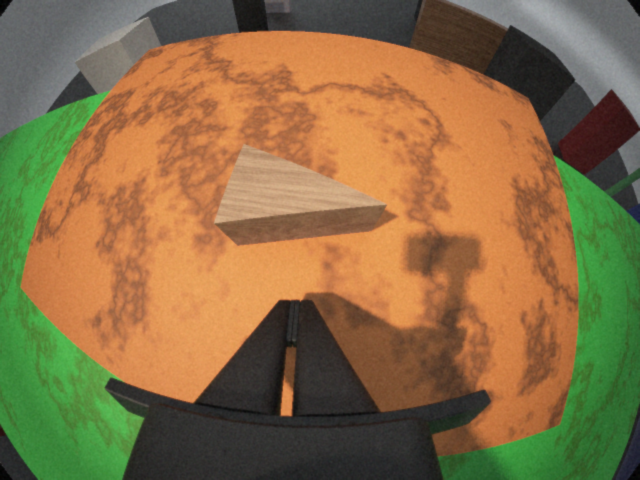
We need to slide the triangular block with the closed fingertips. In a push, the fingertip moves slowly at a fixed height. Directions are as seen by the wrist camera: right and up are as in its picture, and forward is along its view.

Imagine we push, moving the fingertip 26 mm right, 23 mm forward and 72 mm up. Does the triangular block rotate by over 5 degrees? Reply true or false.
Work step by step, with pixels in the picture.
The push goes from (295, 302) to (345, 166).
In the picture, it goes mostly up.
The center of mass is at (283, 203).
The push's line passes right of the center of mass.
Pushing up, right of the center of mass, turns it counterclockwise.
Answer: true

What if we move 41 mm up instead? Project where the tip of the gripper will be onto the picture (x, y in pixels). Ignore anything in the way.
(295, 214)

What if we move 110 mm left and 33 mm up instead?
(119, 234)
